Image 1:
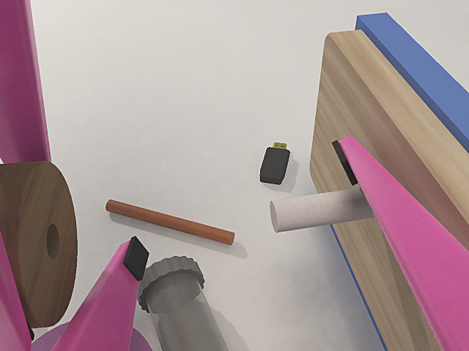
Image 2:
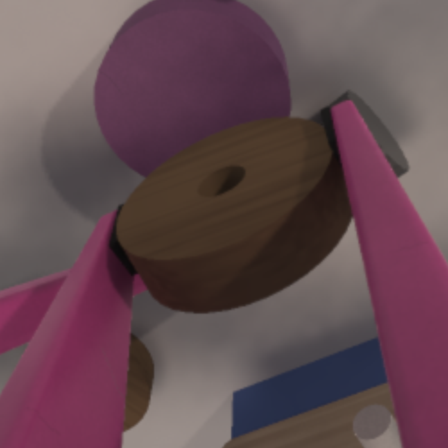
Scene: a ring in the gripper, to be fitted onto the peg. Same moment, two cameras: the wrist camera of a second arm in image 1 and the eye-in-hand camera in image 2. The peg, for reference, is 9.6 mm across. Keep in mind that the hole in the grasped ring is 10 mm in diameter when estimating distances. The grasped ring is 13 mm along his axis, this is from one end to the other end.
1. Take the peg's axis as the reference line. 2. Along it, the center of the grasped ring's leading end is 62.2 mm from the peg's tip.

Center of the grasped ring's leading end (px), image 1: [53, 241]
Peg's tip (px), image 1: [273, 216]
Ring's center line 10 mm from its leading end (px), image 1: [16, 244]
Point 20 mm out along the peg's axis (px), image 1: [206, 226]
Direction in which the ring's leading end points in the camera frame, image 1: [1.00, -0.07, 0.05]
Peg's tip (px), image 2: [371, 421]
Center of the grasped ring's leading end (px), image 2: [247, 232]
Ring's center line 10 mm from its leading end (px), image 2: [227, 192]
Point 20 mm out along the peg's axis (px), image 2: [335, 364]
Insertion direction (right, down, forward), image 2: [0.48, 0.79, 0.38]
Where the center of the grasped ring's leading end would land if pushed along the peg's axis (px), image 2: [374, 432]
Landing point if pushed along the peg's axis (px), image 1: [273, 209]
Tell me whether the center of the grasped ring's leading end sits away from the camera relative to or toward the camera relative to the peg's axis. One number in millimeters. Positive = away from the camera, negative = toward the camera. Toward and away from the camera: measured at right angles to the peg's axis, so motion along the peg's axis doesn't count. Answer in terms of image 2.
-3.0
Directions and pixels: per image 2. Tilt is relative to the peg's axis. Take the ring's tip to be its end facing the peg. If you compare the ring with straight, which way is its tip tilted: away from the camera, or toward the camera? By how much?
Away from the camera, 2 degrees
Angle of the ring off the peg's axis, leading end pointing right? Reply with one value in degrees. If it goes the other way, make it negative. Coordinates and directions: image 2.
-5
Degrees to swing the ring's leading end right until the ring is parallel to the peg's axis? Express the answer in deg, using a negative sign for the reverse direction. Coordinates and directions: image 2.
+5
